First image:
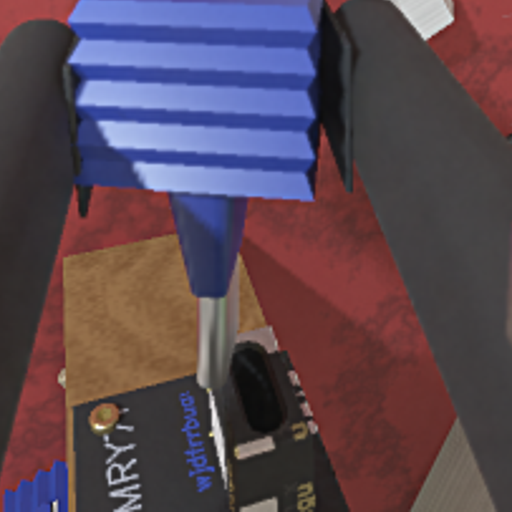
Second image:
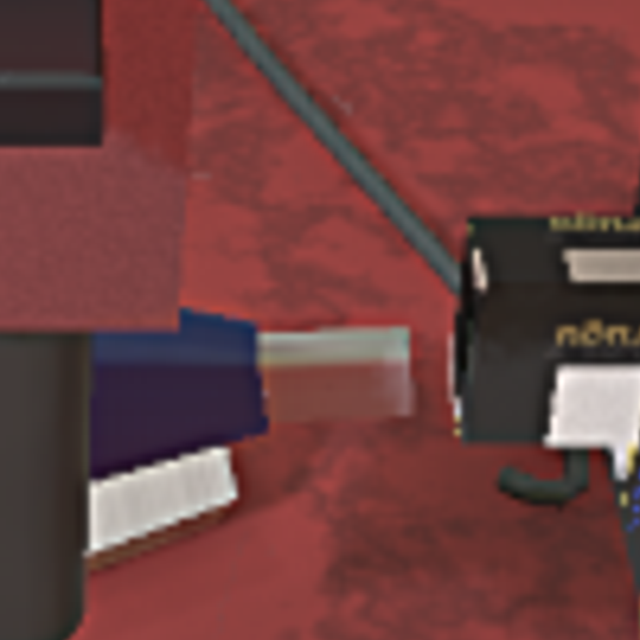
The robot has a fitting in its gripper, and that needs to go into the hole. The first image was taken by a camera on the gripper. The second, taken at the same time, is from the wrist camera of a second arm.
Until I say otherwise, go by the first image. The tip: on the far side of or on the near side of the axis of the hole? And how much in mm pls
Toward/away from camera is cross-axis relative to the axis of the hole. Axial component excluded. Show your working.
The first image: tip at [218, 355], hole at [255, 383]
The second image: tip at [410, 372], hole at [463, 331]
Let g be the gap along the axis, d the offset away from the first image's camera, and s the offset to the right in the first image
s ≈ -5.4 mm
In the first image it looks 3.9 mm out along the axis: 0.69 g + 0.72 d + 0.02 s = 3.9
In the second image it looks 5.3 mm out along the axis: 0.99 g + 0.12 d + 0.1 s = 5.3
Solving: g = 5.9 mm, d = -0.1 mm
So: near side, 0.1 mm
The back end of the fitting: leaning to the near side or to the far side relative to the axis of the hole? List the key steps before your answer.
If it were straight, the fitting would be seen about 46° from end-on
It's seen about 53° from end-on
Its back end leans 53 - 46 = 7° to the far side, so its tip points to the near side
So: far side
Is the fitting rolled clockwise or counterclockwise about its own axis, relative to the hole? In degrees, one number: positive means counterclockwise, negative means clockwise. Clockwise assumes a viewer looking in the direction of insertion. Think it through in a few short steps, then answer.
Across its tip, its midline runs from [204, 354] to [231, 357]
Matched to the hole, that would run from [204, 358] to [231, 353]
So it's rolled about 23° clockwise
So: -23
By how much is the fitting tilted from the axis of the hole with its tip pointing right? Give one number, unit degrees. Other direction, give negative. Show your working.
Tip at [218, 355]
50 mm back along its center line: [218, 32]
If it were straight, that would be at [197, 49]
The difference has a component of 20.9 px right
At about 7.14 px/mm, that's 20.9 / 7.14 = 2.9 mm
Its back end leans asin(2.9 / 50) = 3° that way, so its tip points left
So: -3
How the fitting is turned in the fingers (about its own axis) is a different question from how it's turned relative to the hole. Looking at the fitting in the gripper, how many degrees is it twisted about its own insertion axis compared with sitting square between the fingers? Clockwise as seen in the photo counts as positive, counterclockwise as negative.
12°
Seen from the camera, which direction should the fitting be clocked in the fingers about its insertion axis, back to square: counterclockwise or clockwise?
counterclockwise
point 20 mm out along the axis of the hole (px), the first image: [249, 272]
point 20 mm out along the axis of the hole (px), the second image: [267, 332]
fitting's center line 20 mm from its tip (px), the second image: [212, 380]
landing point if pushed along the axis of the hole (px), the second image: [469, 372]
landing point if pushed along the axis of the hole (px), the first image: [220, 388]
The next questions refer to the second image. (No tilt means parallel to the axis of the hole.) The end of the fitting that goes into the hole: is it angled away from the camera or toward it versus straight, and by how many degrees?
Toward the camera, 8°
